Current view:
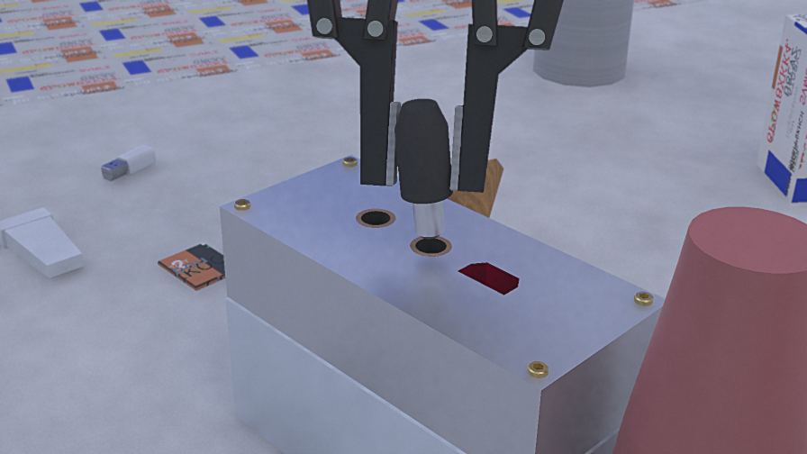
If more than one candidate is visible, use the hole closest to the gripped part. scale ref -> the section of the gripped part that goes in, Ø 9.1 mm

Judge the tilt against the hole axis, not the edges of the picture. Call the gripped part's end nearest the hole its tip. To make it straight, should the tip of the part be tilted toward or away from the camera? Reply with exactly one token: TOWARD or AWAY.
AWAY
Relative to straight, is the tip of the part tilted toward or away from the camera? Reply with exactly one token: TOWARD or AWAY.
TOWARD
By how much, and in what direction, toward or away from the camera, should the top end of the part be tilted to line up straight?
3° toward the camera
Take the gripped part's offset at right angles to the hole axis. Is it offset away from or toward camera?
Toward
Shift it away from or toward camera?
Away
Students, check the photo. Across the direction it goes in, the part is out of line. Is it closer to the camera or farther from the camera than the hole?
Closer
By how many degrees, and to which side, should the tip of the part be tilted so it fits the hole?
6° to the left
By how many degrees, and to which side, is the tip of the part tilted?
6° to the right
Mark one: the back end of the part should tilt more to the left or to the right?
right
